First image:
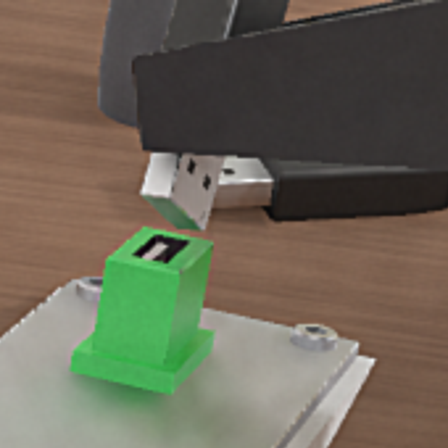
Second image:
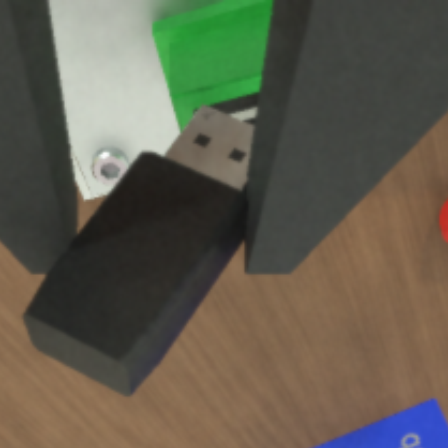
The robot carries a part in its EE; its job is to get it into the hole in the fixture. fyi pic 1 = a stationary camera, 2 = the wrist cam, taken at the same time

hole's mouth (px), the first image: (161, 248)
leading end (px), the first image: (172, 213)
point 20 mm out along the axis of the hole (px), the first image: (186, 101)
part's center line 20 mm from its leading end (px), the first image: (212, 73)
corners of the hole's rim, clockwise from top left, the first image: (130, 255), (155, 233), (191, 241), (167, 263)
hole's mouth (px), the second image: (239, 114)
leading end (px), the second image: (240, 132)
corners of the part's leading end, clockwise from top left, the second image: (202, 102), (280, 135), (277, 161), (202, 128)
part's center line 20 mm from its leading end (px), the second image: (164, 237)
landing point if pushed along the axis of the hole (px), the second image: (238, 109)
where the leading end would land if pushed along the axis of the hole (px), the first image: (166, 249)

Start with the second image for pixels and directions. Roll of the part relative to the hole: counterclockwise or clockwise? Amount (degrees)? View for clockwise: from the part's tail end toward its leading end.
clockwise, 16°

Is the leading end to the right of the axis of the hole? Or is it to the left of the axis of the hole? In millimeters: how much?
left, 0.1 mm

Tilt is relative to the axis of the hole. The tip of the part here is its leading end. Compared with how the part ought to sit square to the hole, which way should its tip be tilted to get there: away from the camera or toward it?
Away from the camera

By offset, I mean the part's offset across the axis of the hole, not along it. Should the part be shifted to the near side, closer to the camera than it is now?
No

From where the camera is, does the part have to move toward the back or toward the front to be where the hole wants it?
back

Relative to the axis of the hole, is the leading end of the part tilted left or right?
right

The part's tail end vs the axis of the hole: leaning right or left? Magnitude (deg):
left, 33°
